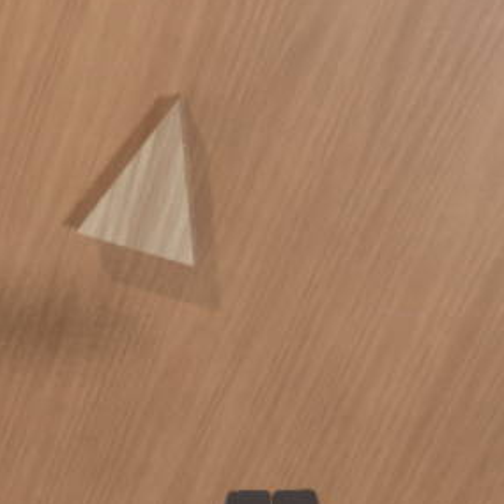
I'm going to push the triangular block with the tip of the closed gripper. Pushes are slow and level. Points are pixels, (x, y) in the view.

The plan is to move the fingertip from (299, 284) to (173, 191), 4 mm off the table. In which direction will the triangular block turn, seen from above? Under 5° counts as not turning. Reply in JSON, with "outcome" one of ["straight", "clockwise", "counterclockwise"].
{"outcome": "straight"}
